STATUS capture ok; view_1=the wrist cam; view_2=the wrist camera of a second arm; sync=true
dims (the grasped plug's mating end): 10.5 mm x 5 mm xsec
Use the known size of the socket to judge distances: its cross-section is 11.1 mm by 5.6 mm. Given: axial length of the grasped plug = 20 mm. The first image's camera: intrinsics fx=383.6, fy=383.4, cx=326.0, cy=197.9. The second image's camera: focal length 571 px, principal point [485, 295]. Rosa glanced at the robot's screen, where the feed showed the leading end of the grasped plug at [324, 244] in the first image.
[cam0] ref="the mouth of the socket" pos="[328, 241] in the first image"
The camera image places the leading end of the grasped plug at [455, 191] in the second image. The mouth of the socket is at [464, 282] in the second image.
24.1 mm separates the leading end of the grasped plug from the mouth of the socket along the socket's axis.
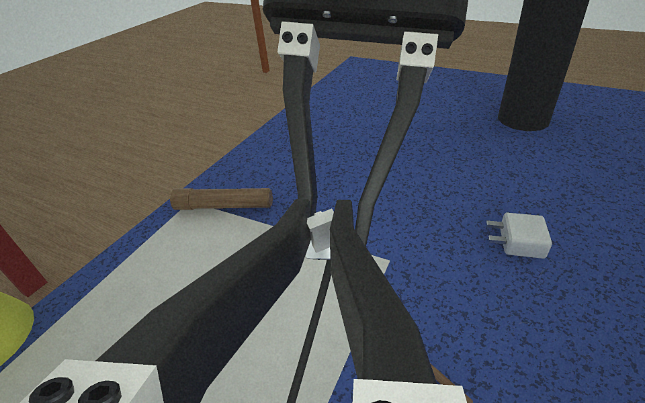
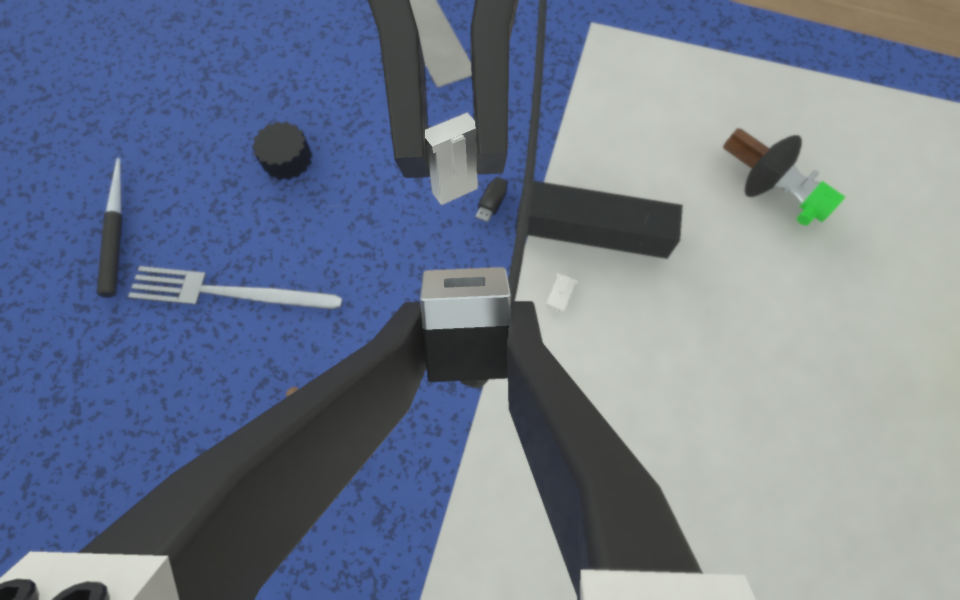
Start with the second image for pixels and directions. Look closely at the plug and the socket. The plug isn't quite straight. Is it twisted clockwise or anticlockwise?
anticlockwise

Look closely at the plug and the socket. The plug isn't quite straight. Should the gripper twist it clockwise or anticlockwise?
clockwise

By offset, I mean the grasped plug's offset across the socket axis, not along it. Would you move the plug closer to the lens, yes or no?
Yes

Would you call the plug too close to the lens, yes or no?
No

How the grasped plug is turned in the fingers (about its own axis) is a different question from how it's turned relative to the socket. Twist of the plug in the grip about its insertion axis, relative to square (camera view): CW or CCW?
CCW

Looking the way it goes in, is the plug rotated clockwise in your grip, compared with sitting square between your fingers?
No

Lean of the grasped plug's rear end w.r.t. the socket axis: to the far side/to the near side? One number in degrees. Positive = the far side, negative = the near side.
-28.9

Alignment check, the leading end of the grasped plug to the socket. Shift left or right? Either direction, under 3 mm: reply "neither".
neither

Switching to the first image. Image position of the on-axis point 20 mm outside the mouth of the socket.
[323, 239]

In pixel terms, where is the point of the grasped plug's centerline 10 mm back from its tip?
[323, 231]

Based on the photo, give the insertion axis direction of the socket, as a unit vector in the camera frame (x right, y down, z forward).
[0.11, 0.17, 0.98]

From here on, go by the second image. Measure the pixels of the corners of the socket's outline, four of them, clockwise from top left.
[444, 278], [485, 276], [486, 285], [443, 287]

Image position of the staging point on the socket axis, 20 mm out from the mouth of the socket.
[461, 210]

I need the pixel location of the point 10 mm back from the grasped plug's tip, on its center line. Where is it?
[452, 161]

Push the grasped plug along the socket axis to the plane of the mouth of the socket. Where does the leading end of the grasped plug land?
[459, 278]

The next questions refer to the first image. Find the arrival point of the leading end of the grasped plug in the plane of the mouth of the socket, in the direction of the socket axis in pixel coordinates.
[330, 247]
